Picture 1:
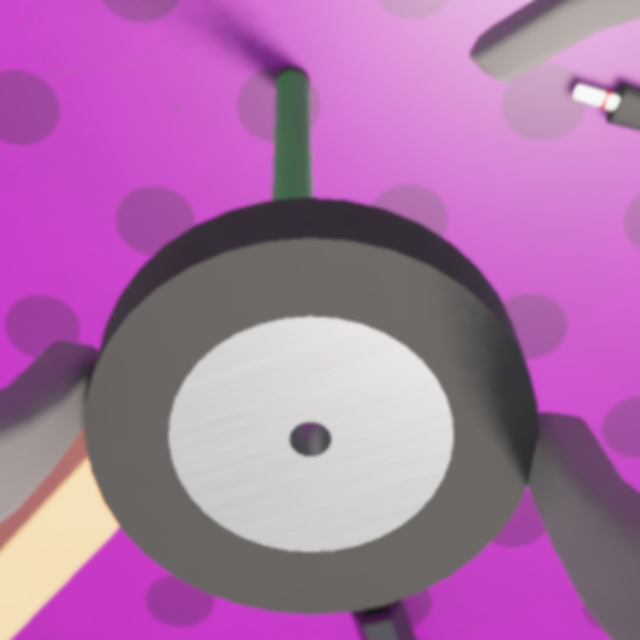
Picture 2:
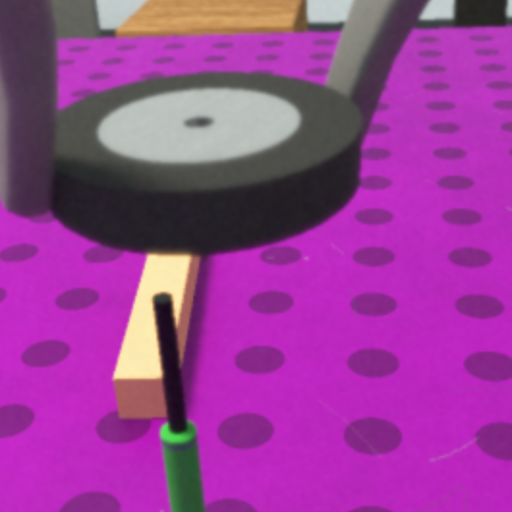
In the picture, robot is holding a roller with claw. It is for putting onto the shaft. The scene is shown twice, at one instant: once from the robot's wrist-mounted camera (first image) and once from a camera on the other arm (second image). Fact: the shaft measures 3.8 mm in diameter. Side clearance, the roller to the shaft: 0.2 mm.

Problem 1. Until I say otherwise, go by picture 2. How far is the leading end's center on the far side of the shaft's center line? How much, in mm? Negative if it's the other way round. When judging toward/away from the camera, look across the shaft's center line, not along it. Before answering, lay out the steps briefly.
Picture 2: leading end at (204, 183), shaft at (162, 297)
Picture 1: leading end at (307, 382), shaft at (292, 370)
Let g be the gap along the axis, d the offset away from picture 2's camera, and s the offset to the right in picture 2
s ≈ 8.5 mm
In picture 2 it looks 15.6 mm out along the axis: 0.87 g + 0.49 d - 0.02 s = 15.6
In picture 1 it looks 1.6 mm across the axis (right is positive): -0.51 d - 0.86 s = 1.6
Solving: g = 28.0 mm, d = -17.5 mm
So: -17.5
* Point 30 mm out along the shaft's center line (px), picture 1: (292, 538)
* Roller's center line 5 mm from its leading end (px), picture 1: (309, 412)
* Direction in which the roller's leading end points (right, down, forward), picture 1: [0.03, -0.34, 0.94]
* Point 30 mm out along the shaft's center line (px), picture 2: (142, 135)
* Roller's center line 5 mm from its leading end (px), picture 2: (201, 150)
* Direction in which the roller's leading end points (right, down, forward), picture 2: [0.06, 0.83, 0.55]
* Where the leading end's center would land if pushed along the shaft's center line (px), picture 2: (218, 345)
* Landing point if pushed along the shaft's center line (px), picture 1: (305, 245)
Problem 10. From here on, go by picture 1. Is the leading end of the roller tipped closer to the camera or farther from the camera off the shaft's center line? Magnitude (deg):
Farther, 1°
